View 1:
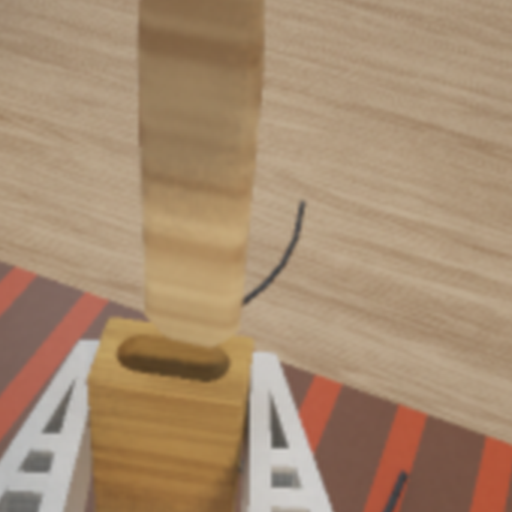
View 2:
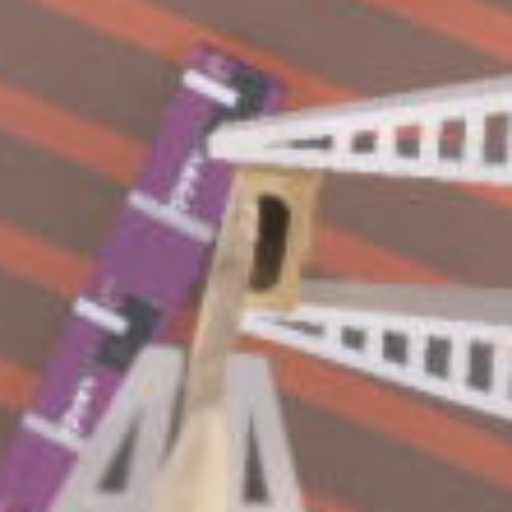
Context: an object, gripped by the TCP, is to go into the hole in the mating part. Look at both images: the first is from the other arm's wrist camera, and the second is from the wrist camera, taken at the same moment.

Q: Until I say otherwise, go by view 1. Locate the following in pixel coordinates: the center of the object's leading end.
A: [191, 335]
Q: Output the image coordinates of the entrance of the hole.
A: [173, 357]
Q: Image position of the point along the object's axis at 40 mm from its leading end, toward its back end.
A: [199, 97]
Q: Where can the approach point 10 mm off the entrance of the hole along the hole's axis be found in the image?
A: [174, 305]
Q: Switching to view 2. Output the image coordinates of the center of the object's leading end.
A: [237, 228]
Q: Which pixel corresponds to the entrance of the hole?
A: [263, 243]
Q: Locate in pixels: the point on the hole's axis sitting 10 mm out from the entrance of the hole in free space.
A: [257, 260]
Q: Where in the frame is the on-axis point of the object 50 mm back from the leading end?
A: [217, 334]
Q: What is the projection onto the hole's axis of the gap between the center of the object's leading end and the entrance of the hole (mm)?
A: 0.3 mm
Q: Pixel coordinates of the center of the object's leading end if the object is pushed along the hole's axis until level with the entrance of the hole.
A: [237, 228]
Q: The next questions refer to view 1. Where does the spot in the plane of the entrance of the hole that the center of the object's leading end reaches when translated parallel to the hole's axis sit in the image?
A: [191, 336]
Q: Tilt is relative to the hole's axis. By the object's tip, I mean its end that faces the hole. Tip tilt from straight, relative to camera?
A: 3° away from the camera.
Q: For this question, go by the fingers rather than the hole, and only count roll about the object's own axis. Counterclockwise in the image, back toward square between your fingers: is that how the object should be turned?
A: Yes
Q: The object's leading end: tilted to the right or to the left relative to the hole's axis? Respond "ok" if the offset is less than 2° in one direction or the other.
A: ok
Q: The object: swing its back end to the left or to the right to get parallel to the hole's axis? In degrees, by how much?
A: right, 1°
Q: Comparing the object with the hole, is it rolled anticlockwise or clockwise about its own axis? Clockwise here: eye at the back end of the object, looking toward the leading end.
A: clockwise
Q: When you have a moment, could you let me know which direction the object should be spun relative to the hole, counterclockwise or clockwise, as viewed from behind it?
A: Counterclockwise
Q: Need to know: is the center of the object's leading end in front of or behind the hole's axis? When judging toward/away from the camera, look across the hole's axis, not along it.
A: behind
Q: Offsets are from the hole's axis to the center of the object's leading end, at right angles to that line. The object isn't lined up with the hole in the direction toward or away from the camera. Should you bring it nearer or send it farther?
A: Nearer
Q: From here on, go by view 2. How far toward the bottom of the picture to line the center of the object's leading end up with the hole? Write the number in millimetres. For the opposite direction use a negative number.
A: 2.4
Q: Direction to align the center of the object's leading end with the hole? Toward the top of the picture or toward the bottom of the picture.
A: down
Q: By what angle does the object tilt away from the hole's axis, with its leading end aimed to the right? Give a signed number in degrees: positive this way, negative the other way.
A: -3
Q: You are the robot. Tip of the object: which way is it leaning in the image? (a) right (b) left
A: b
